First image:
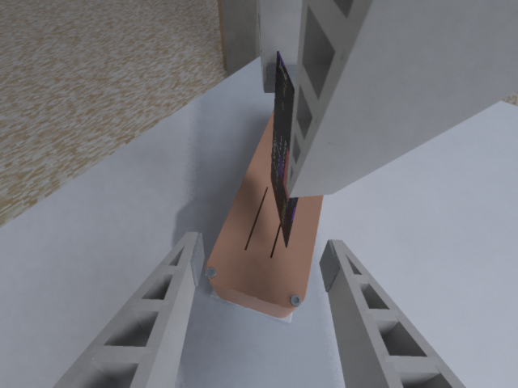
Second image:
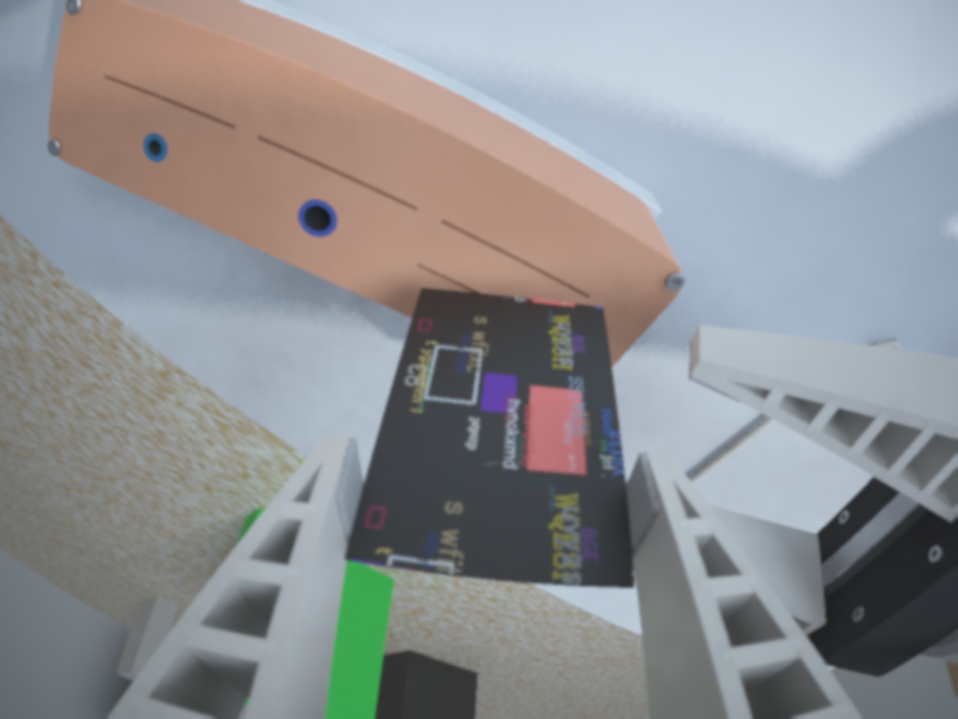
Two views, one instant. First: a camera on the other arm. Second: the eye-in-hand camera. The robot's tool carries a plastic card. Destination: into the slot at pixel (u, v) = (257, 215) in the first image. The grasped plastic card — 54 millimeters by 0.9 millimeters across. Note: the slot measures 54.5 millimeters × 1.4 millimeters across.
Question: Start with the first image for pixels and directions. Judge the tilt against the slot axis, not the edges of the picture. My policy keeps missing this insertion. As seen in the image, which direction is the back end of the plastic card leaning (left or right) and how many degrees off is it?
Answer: Left, 3 degrees

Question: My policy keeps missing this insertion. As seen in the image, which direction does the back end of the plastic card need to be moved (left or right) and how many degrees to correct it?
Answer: Right, 3 degrees

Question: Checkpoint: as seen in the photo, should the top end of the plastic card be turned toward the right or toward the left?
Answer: right

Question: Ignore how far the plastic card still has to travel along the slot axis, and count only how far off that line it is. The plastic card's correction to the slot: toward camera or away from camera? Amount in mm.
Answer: Away from camera, 2.4 mm.

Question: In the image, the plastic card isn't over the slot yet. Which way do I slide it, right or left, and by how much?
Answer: Left, 13.6 mm

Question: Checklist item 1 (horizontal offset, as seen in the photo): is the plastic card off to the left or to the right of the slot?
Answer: Right

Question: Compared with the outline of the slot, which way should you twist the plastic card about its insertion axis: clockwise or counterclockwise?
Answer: Twist it clockwise.

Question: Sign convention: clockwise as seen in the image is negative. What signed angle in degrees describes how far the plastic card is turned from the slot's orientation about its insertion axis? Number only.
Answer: 25
